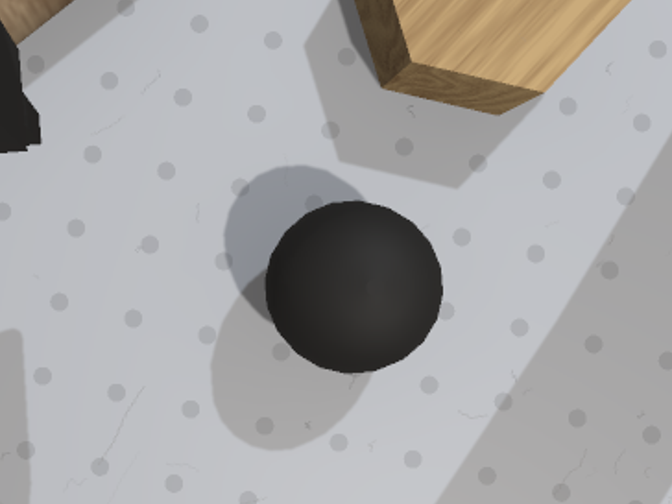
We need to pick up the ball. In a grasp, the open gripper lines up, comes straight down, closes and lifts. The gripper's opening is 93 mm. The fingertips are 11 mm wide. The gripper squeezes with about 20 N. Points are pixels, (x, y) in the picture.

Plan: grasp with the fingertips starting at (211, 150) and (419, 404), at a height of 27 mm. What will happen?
It's held firmly, and lifts cleanly.
